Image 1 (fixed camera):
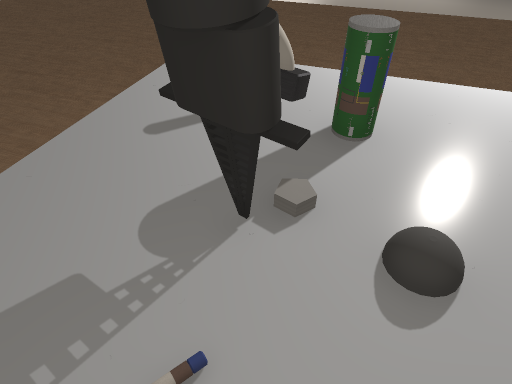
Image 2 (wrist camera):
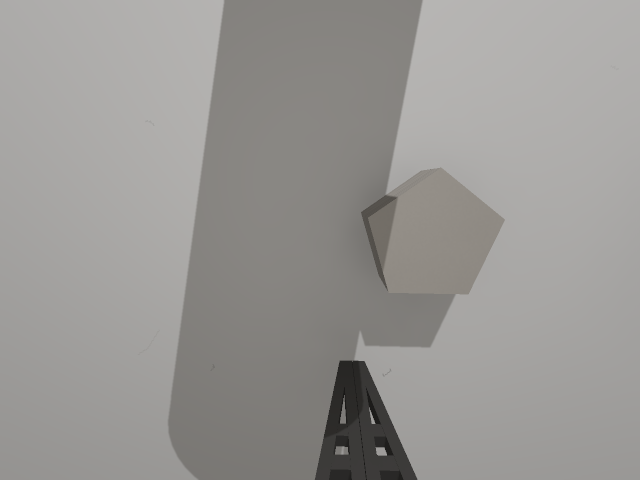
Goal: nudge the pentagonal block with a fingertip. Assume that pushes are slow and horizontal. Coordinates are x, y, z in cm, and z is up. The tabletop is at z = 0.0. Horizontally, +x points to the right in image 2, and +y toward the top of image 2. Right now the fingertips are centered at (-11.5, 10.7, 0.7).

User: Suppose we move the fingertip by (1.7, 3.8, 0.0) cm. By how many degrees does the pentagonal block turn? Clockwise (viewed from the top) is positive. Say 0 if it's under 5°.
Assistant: 0
